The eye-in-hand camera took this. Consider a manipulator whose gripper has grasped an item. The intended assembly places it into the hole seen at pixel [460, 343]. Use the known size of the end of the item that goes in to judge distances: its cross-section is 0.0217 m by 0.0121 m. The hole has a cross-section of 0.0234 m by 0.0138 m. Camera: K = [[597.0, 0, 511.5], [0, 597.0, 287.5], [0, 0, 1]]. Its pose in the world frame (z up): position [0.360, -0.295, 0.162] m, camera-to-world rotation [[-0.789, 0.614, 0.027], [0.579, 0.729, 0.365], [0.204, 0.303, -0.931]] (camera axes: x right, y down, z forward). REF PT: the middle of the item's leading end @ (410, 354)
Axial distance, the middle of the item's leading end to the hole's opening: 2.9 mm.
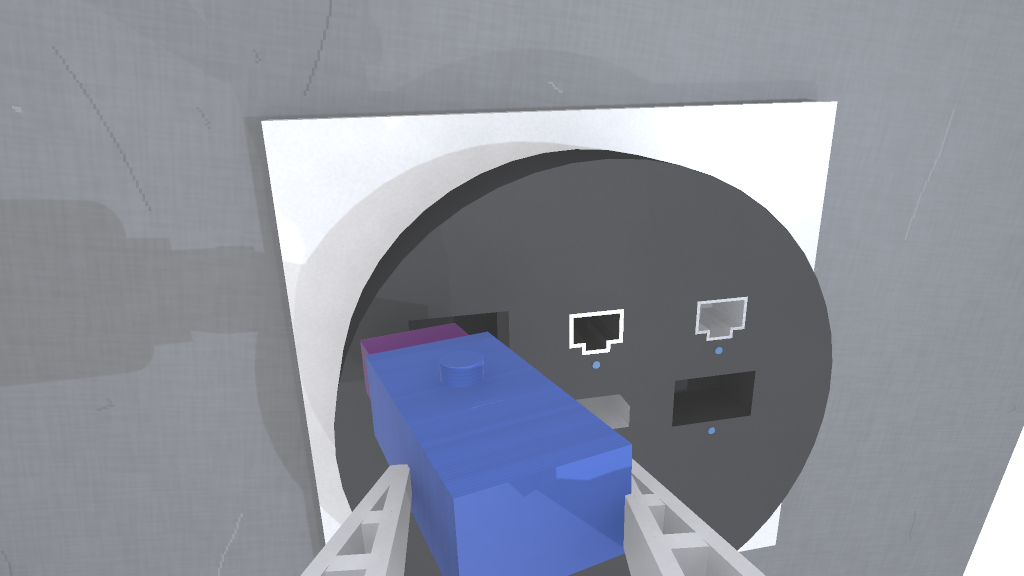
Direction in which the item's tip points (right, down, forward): [-0.42, -0.23, 0.88]

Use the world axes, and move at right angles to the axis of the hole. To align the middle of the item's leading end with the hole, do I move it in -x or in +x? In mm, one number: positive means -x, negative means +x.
10.0
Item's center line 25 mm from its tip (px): (445, 398)

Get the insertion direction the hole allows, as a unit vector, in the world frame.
[0.00, 0.00, -1.00]

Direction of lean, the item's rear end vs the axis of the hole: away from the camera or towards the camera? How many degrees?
1° towards

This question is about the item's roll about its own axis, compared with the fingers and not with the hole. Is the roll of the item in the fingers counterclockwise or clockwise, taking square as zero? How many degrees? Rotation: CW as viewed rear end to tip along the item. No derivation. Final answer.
1° counterclockwise

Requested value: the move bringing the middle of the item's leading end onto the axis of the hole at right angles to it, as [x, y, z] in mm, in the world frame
[-10.0, 6.6, 0.0]

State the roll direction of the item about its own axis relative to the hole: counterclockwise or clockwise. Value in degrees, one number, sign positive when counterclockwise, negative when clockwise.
0
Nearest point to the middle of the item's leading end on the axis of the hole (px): (462, 347)
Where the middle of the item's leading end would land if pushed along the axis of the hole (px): (409, 349)
